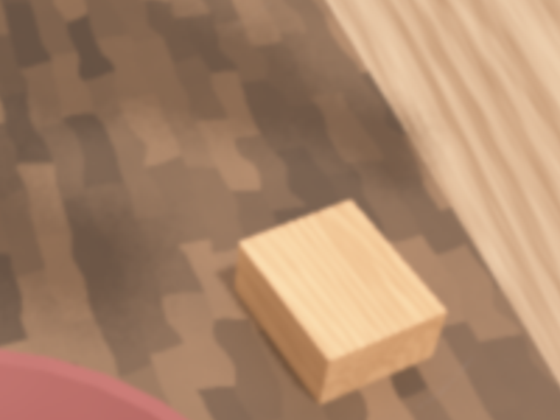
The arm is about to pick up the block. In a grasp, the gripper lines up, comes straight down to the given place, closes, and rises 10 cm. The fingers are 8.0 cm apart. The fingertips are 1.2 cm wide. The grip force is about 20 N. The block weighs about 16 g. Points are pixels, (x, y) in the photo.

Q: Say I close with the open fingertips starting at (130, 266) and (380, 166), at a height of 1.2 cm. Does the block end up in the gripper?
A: No.
